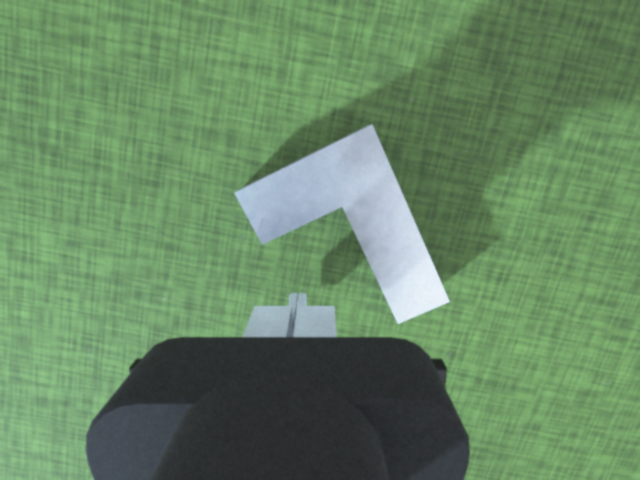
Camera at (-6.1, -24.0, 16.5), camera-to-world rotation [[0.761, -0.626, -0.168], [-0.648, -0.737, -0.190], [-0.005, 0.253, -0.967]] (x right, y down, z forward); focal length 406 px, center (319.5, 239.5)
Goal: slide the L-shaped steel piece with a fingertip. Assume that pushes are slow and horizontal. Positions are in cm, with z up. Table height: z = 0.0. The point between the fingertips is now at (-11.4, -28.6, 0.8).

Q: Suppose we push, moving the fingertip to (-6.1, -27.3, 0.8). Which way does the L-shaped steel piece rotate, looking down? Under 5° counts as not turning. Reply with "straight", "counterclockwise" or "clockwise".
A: counterclockwise
